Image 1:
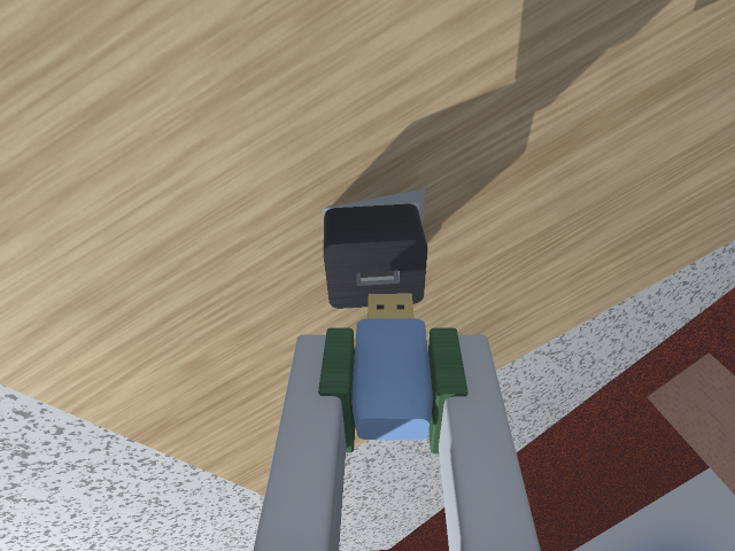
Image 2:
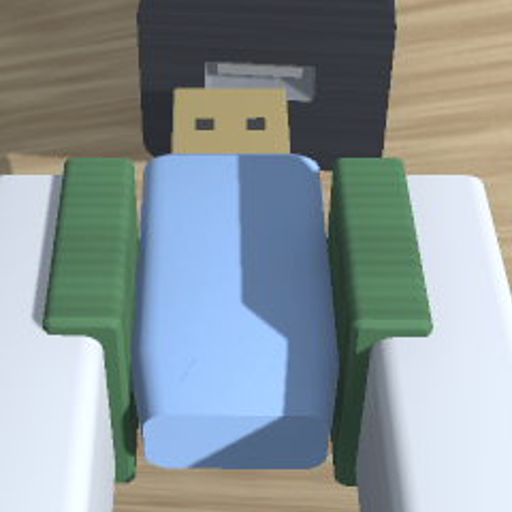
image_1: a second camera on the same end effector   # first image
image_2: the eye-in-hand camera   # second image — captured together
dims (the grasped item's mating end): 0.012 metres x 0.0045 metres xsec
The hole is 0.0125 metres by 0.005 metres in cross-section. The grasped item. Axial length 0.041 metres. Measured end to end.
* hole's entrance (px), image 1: [377, 278]
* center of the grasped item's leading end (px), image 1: [390, 299]
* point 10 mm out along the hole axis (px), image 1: [380, 303]
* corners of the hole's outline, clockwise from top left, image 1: [355, 272], [399, 270], [399, 283], [356, 285]
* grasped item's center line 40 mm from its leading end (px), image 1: [392, 426]
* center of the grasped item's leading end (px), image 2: [229, 102]
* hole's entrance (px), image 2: [259, 81]
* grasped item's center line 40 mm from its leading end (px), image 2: [235, 435]
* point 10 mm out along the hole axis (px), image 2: [254, 138]
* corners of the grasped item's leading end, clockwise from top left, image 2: [173, 87], [285, 87], [284, 117], [174, 117]
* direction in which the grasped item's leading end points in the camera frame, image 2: [0.03, -0.62, 0.78]
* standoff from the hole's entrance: 6.6 mm
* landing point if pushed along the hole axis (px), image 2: [233, 65]
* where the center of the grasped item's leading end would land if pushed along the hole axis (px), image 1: [387, 282]
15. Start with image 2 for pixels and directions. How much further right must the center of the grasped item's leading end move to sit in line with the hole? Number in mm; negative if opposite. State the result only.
3.1
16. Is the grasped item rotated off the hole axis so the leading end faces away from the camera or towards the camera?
towards
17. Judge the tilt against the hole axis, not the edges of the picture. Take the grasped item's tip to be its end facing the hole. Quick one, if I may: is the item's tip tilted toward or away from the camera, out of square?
Toward
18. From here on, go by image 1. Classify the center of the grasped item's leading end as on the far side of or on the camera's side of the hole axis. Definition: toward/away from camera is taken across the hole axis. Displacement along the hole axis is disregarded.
far side
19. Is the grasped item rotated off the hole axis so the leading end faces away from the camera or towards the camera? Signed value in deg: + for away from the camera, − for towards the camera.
4
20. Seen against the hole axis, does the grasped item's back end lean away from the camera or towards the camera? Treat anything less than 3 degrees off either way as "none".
towards
